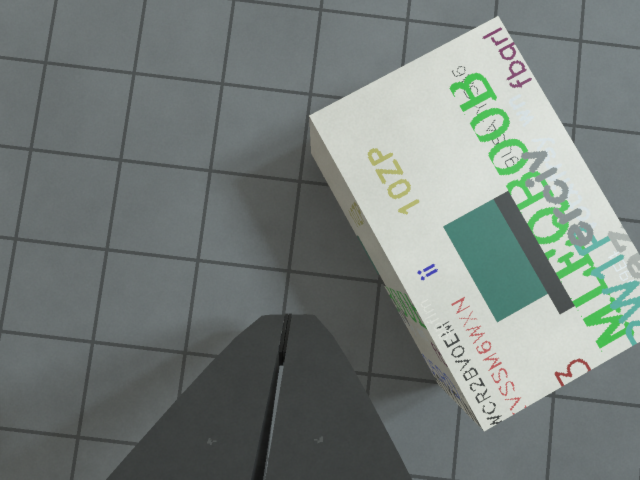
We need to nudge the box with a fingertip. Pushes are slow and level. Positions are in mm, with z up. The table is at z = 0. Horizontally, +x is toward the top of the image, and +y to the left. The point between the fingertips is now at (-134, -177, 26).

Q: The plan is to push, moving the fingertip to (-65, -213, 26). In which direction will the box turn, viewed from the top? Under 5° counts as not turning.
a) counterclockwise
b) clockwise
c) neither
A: b

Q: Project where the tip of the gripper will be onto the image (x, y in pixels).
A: (388, 128)

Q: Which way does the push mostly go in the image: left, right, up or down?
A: up
